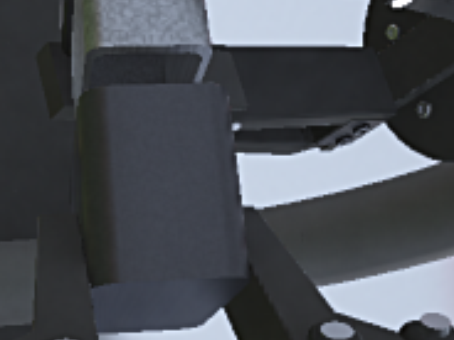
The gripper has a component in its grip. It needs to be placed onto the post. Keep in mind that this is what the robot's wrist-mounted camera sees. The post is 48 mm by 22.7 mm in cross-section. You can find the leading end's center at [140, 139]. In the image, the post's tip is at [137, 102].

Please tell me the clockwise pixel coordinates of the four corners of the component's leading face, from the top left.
[79, 84], [233, 81], [185, 180], [68, 184]

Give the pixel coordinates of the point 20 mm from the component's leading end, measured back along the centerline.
[148, 238]

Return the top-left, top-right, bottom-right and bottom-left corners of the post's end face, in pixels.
[86, 46], [215, 44], [175, 144], [75, 147]

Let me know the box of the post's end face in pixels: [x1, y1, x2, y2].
[75, 44, 215, 147]

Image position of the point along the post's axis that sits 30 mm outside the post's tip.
[149, 248]

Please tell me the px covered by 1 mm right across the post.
5.0

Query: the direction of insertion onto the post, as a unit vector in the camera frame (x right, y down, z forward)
[-0.05, -0.93, 0.35]

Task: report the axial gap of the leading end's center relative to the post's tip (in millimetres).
8.1

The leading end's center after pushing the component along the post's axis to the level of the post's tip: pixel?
[137, 102]

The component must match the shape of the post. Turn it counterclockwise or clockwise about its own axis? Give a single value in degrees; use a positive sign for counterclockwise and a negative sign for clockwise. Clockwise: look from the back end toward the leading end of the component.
0
